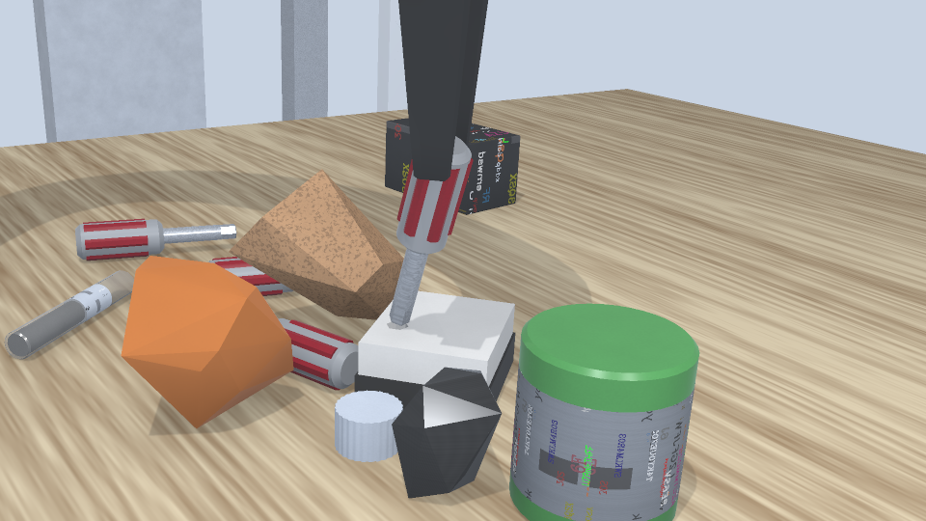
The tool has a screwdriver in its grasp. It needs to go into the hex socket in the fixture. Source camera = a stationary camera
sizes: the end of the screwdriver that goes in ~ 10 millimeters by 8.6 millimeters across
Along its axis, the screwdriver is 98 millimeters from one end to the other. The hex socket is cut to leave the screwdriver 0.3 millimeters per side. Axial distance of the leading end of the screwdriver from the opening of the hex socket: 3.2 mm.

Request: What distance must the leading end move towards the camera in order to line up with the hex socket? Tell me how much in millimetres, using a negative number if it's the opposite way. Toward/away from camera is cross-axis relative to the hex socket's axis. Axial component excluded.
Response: -0.5
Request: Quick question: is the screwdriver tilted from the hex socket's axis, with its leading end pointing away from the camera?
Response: Yes
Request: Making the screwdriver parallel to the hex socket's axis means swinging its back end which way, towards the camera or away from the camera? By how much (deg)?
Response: Away, 18.3°
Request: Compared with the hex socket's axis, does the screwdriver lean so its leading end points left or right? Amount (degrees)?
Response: Left, 10.2°
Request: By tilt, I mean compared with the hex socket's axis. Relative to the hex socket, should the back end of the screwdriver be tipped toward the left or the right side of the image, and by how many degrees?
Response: Toward the left side, 10.2 degrees
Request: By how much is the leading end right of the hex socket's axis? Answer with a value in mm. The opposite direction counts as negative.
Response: 0.6
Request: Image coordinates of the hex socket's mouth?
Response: (397, 325)
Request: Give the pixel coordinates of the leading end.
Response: (398, 319)
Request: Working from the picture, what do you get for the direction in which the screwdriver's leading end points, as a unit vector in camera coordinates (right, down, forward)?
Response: [-0.24, 0.77, 0.59]
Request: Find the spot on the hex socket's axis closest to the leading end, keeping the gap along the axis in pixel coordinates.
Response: (397, 319)
